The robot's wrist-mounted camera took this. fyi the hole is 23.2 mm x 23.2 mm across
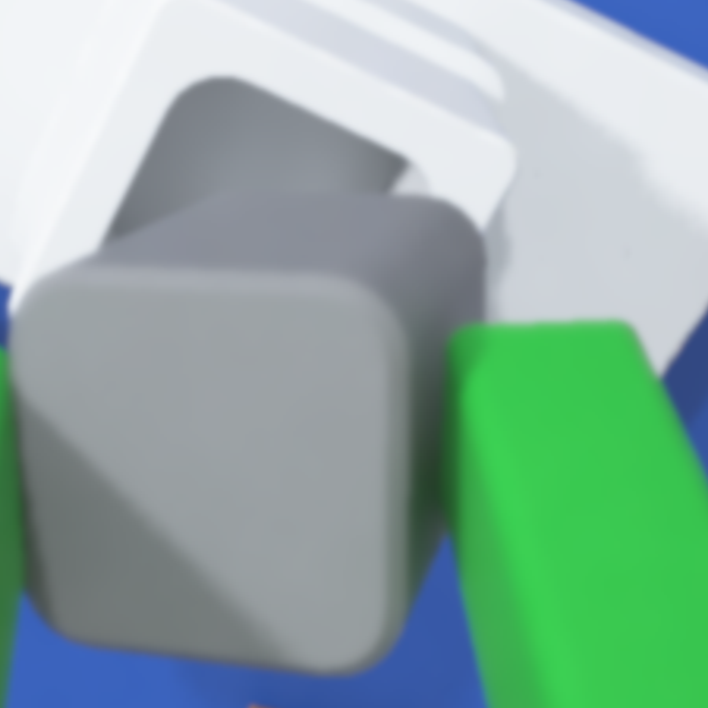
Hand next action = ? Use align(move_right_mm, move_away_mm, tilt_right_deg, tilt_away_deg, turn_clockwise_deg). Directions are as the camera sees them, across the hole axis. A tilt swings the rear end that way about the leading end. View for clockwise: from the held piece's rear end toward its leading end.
align(-4.5, -2.8, 15, 14, 29)
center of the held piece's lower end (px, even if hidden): (332, 342)
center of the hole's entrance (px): (258, 241)
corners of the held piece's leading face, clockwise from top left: (196, 199), (476, 207), (470, 487), (200, 465)
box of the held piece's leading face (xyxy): [196, 199, 476, 487]
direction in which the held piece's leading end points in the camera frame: [0.33, -0.20, 0.92]
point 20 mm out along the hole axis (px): (269, 344)
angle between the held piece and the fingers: 25°
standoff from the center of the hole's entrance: 15 mm
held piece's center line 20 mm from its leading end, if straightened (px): (357, 477)
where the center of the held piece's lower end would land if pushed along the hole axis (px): (317, 265)
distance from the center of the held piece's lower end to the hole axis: 5 mm
